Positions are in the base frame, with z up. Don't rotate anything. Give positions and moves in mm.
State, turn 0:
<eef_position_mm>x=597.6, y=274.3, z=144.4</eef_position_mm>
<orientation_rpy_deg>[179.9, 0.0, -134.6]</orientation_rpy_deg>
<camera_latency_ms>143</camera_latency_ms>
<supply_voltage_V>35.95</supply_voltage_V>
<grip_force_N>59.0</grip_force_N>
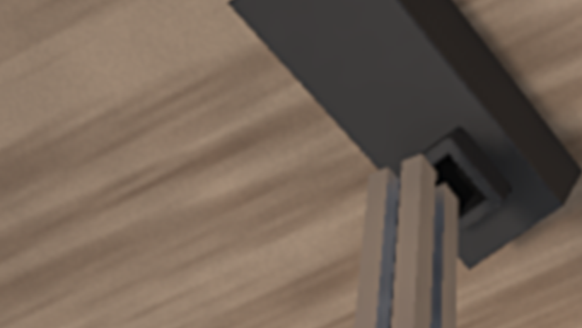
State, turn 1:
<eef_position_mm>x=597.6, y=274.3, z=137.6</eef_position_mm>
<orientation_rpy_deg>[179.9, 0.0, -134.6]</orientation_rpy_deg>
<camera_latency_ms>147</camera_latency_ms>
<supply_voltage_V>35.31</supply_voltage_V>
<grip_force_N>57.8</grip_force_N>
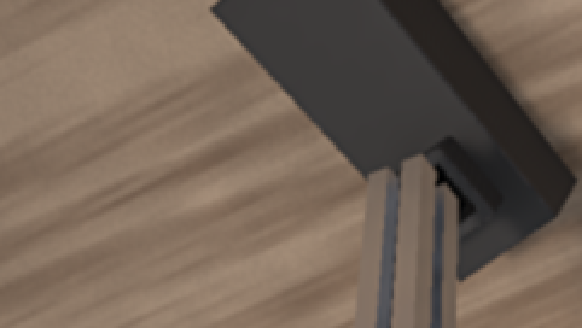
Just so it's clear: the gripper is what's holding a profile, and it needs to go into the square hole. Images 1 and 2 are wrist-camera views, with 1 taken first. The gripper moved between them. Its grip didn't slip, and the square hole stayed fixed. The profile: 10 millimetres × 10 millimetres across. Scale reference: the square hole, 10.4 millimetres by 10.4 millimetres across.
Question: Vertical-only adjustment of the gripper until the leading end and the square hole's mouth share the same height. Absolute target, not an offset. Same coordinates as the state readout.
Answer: x=597.6, y=274.3, z=119.4
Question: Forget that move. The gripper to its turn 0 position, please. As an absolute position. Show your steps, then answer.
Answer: Now at x=597.6, y=274.3, z=137.6
Move by x=0.0, y=0.0, z=6.8
x: 597.6 + 0.0 = 597.6
y: 274.3 + 0.0 = 274.3
z: 137.6 + 6.8 = 144.4
Final answer: x=597.6, y=274.3, z=144.4
